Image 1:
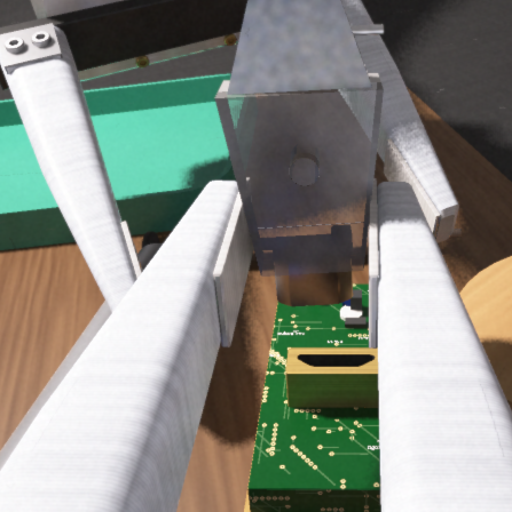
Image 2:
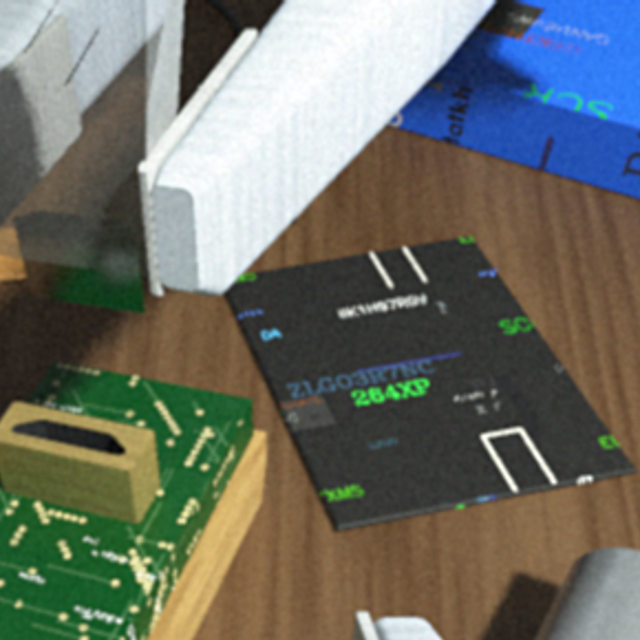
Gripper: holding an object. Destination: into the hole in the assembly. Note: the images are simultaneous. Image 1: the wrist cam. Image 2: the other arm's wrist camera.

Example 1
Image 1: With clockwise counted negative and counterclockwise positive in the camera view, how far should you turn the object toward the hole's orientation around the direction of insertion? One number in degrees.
-3.3°

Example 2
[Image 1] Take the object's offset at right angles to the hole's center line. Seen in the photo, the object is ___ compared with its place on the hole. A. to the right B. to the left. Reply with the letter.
B

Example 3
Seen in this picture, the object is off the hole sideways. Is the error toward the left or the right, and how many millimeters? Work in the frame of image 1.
Toward the left, 3.9 mm

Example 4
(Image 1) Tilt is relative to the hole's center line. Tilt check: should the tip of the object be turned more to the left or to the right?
left

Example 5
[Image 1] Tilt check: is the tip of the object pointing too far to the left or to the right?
right

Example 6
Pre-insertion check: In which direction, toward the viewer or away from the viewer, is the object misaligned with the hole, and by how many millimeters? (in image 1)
Toward the viewer, 4.2 mm

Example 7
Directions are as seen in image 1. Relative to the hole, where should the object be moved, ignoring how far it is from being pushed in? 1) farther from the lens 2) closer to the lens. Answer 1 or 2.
1

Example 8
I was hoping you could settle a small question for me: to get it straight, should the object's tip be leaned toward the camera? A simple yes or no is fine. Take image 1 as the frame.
No

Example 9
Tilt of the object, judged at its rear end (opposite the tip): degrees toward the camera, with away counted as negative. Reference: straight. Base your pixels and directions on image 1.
-6.6°
